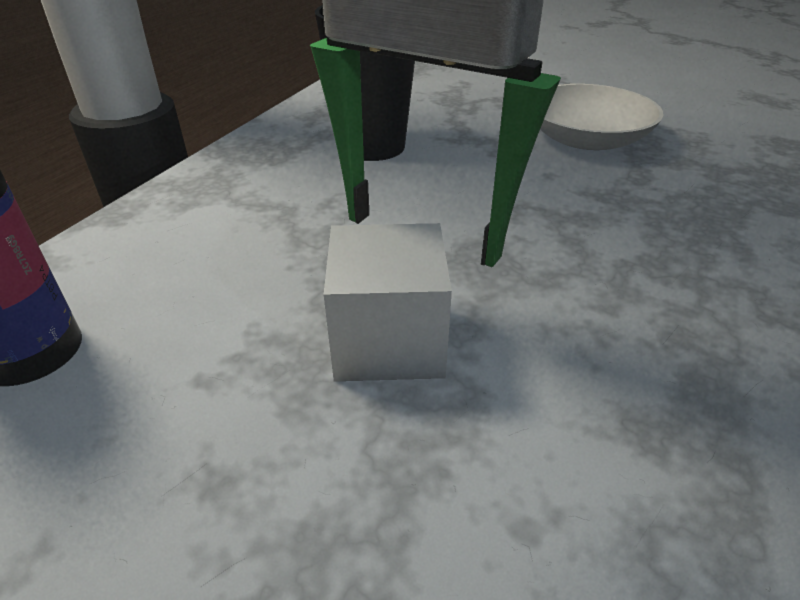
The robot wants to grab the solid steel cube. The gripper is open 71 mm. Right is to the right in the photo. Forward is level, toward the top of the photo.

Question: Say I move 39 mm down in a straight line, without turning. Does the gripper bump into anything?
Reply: No
